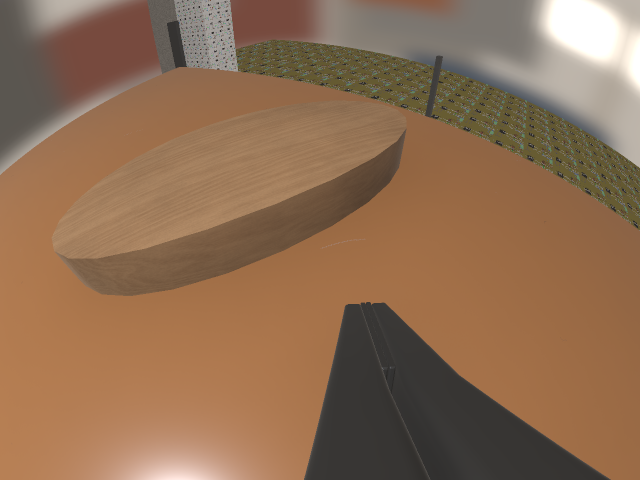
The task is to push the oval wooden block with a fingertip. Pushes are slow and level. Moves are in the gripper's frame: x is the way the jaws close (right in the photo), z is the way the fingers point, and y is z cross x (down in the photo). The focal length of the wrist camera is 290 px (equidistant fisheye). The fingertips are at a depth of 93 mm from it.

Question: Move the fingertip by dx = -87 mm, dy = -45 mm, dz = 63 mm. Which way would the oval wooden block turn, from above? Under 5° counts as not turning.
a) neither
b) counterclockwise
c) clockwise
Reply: c

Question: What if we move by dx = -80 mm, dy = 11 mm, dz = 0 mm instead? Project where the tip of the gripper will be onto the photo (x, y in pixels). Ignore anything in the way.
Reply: [152, 338]
